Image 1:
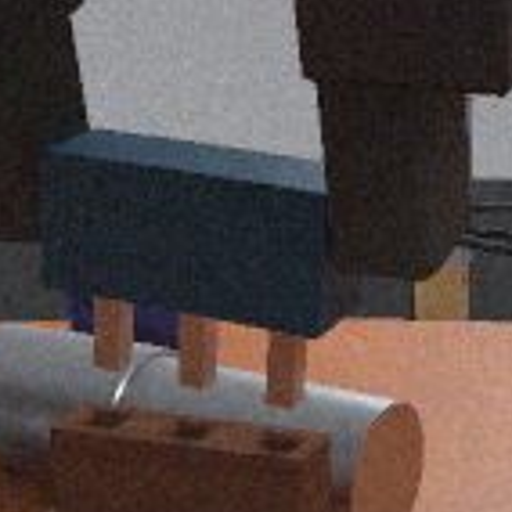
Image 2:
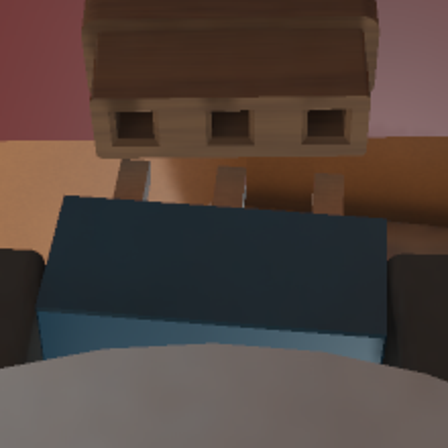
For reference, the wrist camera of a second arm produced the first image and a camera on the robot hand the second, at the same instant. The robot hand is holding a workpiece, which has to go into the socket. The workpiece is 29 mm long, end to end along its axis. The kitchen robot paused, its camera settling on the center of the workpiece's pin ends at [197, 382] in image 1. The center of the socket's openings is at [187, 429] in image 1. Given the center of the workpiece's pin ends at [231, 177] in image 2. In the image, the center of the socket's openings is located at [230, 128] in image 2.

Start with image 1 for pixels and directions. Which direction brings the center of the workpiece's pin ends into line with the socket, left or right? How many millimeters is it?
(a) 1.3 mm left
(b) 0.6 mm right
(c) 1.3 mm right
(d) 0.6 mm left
a
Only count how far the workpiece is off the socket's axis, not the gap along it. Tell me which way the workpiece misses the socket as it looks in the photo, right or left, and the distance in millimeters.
Right, 1.3 millimeters
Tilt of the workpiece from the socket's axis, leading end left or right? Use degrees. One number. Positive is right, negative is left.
-3
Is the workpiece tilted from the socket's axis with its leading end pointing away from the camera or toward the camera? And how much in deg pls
Away, 6 degrees
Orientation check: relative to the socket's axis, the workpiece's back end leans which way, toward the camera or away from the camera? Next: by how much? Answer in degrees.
Toward, 6 degrees
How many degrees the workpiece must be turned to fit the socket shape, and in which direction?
2° counterclockwise
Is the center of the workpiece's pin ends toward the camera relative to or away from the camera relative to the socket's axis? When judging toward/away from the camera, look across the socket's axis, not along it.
Away
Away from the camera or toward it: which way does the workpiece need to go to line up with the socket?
toward
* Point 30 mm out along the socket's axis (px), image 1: [180, 194]
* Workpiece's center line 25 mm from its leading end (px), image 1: [201, 192]
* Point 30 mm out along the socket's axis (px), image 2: [229, 321]
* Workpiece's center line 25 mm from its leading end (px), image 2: [212, 330]
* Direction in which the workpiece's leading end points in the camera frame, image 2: [0.09, -0.71, 0.70]
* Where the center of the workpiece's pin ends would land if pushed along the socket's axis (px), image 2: [231, 147]
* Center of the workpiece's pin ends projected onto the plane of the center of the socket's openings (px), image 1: [198, 421]
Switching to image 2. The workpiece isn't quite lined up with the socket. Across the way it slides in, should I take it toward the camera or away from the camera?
toward
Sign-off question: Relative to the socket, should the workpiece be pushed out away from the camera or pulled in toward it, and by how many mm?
In toward the camera, 3.4 mm
